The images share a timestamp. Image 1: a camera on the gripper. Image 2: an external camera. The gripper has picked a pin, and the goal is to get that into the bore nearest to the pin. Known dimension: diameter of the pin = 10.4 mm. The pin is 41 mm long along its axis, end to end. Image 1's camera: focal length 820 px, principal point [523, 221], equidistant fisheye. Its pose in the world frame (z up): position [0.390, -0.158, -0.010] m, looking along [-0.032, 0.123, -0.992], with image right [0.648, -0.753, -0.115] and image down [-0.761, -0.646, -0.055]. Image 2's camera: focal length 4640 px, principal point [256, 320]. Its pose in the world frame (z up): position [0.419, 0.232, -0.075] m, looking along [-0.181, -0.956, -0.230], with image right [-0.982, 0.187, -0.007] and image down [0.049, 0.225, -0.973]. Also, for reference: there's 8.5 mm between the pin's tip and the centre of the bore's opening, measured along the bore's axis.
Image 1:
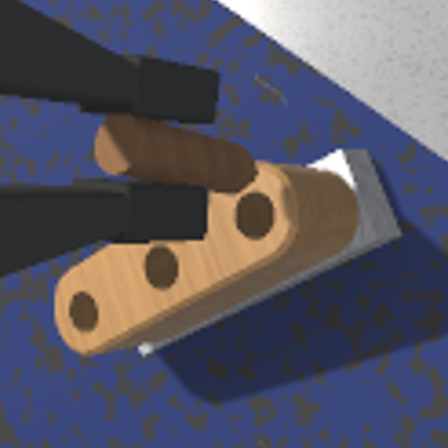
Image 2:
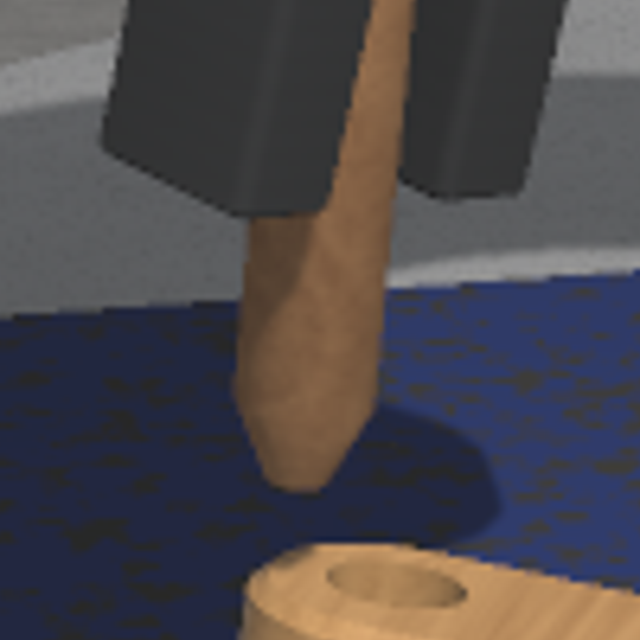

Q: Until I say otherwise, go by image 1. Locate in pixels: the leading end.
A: [248, 172]

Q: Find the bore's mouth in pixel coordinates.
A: [254, 215]

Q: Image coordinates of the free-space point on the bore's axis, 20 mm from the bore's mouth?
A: [200, 215]

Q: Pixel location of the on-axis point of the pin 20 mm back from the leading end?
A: [191, 160]

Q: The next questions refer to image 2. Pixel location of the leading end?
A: [297, 479]

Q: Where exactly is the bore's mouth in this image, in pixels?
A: [396, 584]

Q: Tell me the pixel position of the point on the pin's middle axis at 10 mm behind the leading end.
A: [308, 350]

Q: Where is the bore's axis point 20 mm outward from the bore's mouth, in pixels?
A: [434, 327]

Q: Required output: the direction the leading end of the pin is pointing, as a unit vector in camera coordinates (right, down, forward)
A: [-0.08, 0.95, 0.32]

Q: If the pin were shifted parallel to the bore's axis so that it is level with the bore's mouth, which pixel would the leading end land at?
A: [281, 588]

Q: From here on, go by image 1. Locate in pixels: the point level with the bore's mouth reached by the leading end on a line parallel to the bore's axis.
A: [270, 174]

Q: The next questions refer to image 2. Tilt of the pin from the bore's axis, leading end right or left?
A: Right

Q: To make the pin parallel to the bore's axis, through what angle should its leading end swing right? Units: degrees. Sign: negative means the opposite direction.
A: -3

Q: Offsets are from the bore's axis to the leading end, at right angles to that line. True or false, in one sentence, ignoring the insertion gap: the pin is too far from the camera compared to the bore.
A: False, it is not too far from the camera.

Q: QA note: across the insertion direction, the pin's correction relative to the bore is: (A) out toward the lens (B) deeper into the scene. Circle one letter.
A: B

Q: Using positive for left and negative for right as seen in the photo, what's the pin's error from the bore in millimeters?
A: +8.3 mm

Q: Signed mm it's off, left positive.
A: 8.3 mm

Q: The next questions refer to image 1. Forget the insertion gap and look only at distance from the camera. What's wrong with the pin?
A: Too close to the camera.

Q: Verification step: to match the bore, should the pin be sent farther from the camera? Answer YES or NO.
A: YES

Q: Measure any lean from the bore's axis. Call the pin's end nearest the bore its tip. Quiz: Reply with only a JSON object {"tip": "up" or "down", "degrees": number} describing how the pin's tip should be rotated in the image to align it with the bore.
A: {"tip": "up", "degrees": 4}

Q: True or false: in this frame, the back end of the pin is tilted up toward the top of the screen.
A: True
